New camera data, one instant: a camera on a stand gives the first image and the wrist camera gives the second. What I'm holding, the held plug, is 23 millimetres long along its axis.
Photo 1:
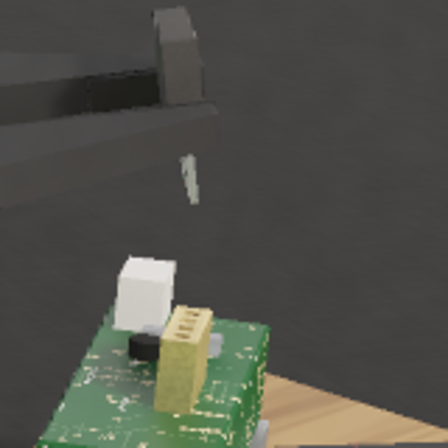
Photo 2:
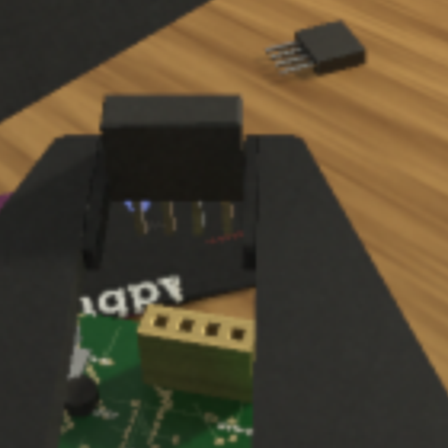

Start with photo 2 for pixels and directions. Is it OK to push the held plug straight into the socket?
No. Swing the held plug's back end 12 degrees to the far side, pivoting on its leading end. Turn it 13 degrees clockwise, as seen from its back end. Move the held plug 0.5 mm right and 1.4 mm to the far side. Then push it straight in.
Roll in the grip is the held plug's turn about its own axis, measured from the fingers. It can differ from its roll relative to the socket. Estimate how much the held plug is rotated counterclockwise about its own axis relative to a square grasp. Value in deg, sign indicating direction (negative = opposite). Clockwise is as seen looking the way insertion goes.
1
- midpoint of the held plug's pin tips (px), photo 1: x=190, y=189
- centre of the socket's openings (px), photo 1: x=187, y=324
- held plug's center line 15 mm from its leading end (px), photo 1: x=179, y=80
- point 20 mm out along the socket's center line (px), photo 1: x=203, y=179
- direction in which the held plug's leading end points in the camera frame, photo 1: [0.16, 0.91, 0.37]
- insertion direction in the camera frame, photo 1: [-0.04, 0.93, 0.37]
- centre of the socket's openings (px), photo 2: x=198, y=327
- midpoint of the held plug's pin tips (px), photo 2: x=184, y=231
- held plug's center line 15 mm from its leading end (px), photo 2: x=176, y=153
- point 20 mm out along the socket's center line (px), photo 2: x=187, y=212
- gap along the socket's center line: 18.3 mm
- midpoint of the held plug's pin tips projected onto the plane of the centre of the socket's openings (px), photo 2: x=194, y=336
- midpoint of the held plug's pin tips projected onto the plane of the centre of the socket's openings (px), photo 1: x=175, y=322
